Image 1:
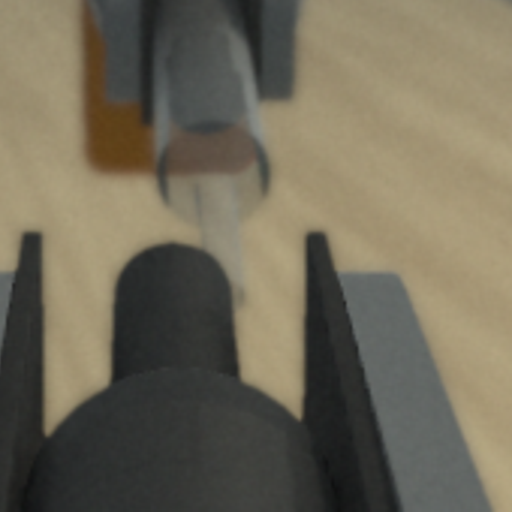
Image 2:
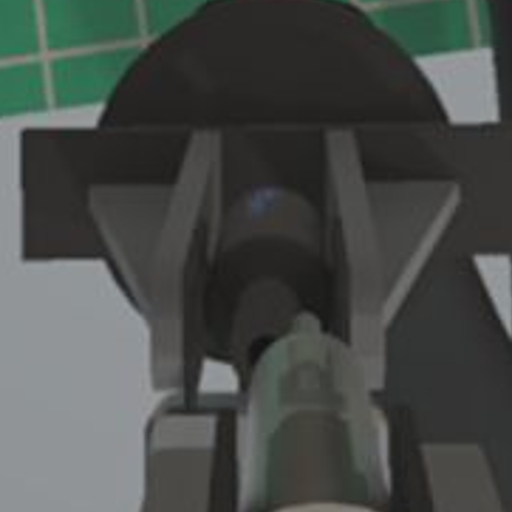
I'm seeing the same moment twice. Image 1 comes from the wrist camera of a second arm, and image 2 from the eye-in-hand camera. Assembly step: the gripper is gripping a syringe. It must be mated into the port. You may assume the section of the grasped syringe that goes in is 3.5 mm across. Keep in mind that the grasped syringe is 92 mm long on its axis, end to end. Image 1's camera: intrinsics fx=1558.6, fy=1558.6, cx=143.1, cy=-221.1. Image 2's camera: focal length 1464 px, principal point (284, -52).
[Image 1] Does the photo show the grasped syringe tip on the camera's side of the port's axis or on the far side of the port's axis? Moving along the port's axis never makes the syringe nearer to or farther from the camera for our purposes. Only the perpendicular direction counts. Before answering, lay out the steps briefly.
Tip at (226, 298), port at (172, 297)
Gap along the axis ≈ 11.1 mm
Pushed straight in, it lands at (235, 379)
Its miss has a component of 86.0 px away from the camera
Scale that way ≈ 13.67 px/mm
Offset = 86.0 / 13.67 = 6.3 mm
Answer: far side
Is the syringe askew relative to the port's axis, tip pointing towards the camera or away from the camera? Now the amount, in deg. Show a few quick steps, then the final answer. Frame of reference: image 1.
Tip at (226, 298)
50 mm back along its center line: (202, 65)
If it were straight, that would be at (202, 65)
The difference has a component of 0.1 px away from the camera
At about 8.95 px/mm, that's 0.1 / 8.95 = 0.0 mm
Its rear end leans asin(0.0 / 50) = 0° that way
Answer: 0°
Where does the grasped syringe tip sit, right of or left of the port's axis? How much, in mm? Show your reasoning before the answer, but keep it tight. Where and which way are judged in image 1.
Tip at (226, 298), port at (172, 297)
Gap along the axis ≈ 11.1 mm
Pushed straight in, it lands at (235, 379)
Its miss has a component of 56.7 px right
Scale that way ≈ 14.78 px/mm
Offset = 56.7 / 14.78 = 3.8 mm
Answer: right, 3.8 mm
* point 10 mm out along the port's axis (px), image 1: (169, 229)
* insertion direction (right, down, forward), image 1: [0.00, 0.17, -0.99]
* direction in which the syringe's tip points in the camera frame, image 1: [0.00, 0.17, -0.99]
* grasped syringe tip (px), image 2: (305, 326)
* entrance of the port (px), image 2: (266, 355)
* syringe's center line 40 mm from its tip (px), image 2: (312, 461)
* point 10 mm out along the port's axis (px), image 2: (265, 381)
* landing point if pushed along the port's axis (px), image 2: (304, 300)
